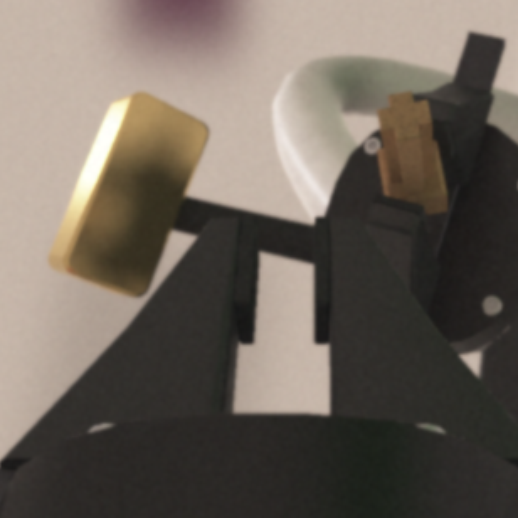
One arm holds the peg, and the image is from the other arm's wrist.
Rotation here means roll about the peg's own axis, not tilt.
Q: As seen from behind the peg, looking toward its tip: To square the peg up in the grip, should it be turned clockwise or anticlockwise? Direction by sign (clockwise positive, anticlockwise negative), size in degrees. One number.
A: -27
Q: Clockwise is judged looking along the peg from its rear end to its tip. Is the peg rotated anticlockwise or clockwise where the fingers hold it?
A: Clockwise
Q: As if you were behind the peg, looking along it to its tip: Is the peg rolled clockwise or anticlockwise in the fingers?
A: Clockwise
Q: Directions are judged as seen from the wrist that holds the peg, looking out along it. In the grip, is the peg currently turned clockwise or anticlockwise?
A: Clockwise
